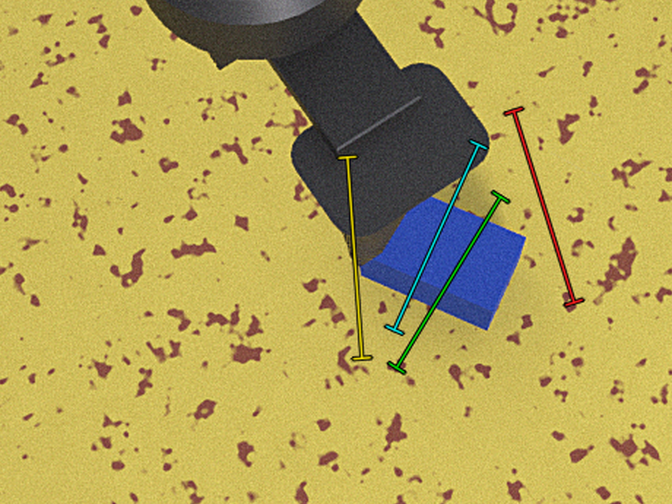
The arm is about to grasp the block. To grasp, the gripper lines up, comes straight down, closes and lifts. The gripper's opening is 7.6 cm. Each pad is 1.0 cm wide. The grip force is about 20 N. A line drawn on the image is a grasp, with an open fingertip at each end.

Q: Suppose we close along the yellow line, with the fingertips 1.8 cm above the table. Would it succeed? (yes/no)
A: no
